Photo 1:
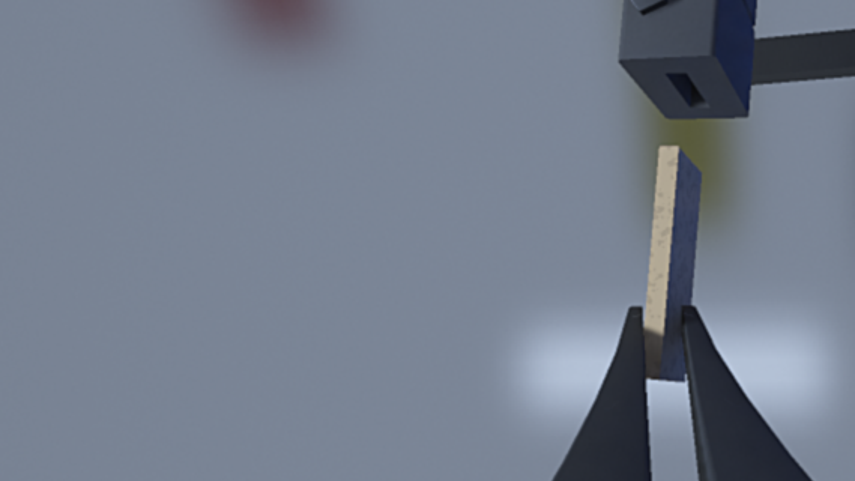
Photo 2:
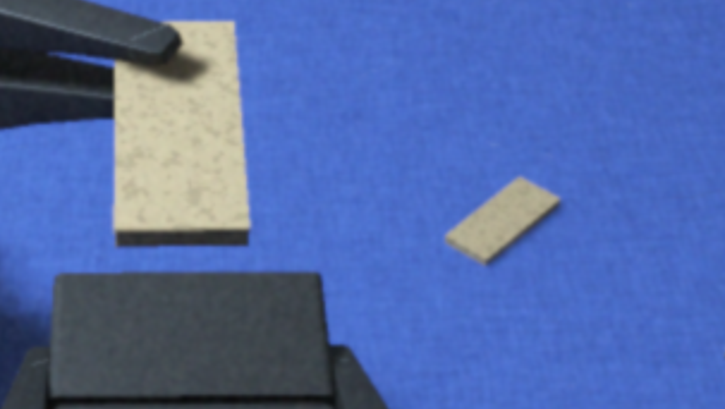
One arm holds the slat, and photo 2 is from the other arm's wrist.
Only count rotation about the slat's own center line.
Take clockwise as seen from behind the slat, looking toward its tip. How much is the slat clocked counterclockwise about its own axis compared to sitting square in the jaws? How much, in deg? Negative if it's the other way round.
19
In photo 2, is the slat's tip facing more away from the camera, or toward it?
toward
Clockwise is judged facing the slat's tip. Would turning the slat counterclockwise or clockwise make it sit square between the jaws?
counterclockwise
